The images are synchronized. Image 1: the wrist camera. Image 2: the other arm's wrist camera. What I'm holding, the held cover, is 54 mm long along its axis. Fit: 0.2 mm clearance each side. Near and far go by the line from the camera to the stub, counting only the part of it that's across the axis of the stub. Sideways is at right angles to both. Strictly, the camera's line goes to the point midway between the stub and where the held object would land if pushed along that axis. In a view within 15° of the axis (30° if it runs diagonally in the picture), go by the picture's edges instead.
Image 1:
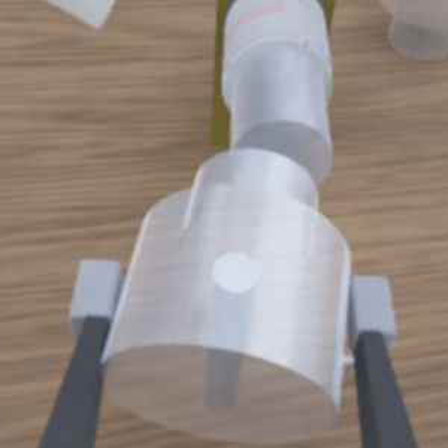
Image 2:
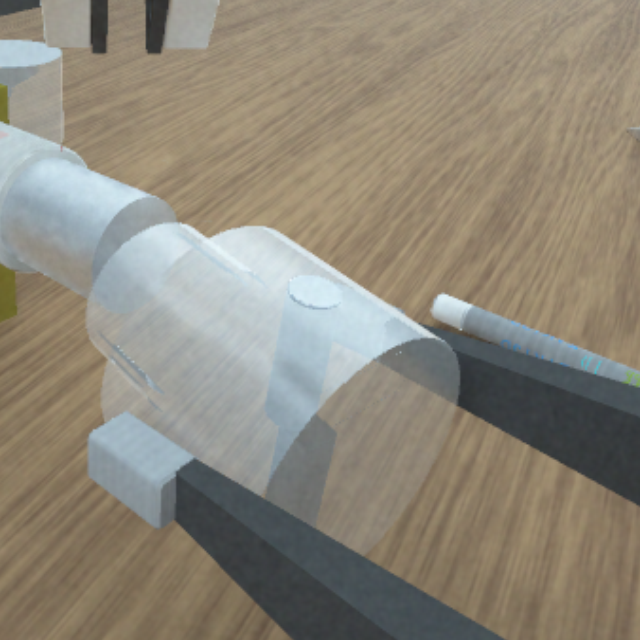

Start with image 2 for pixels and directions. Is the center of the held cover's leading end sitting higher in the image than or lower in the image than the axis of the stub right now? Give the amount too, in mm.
Lower, 5.2 mm

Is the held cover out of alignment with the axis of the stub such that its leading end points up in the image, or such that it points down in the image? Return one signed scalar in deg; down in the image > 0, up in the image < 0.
-11

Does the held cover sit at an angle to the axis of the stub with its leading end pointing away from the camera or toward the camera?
Away

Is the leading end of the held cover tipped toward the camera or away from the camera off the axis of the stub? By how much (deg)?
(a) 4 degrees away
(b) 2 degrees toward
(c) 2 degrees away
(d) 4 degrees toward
c

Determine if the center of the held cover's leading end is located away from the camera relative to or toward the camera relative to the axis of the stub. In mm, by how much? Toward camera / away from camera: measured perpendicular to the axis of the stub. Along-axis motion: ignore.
Toward, 3.7 mm

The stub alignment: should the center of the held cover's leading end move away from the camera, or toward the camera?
Away
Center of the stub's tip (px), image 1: (281, 162)
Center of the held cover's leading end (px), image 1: (256, 193)
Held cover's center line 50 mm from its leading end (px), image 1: (220, 381)
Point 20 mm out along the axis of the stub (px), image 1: (283, 220)
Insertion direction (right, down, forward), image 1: [0.01, -0.79, 0.61]
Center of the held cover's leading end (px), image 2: (148, 290)
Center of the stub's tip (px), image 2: (137, 255)
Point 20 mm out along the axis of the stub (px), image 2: (209, 290)
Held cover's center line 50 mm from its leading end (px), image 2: (339, 455)
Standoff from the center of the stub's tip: 9.5 mm
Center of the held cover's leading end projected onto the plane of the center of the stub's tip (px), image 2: (116, 273)
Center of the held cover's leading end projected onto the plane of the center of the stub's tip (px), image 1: (255, 167)
